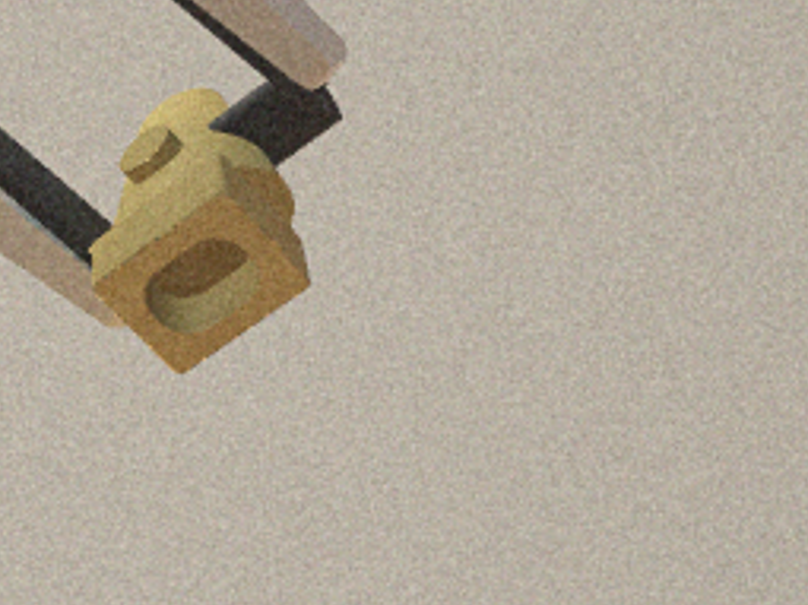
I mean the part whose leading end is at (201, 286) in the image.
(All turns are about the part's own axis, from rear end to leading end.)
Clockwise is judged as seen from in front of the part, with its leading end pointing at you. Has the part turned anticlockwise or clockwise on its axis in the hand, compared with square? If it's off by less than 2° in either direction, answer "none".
clockwise
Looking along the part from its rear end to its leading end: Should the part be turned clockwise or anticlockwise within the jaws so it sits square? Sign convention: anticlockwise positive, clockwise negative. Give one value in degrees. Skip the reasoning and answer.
-16
